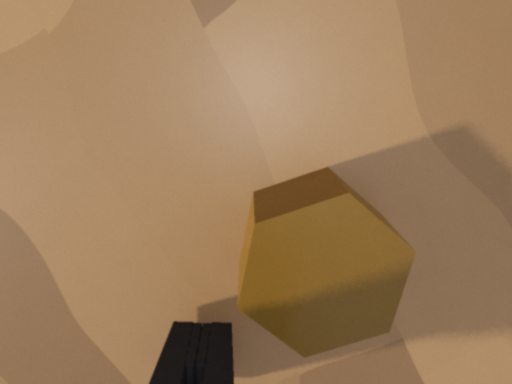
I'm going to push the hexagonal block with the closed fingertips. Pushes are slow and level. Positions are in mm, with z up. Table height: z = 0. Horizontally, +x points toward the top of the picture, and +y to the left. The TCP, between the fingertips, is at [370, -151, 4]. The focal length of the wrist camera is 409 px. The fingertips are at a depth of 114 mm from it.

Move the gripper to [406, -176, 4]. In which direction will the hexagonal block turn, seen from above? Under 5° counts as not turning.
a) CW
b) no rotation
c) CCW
a
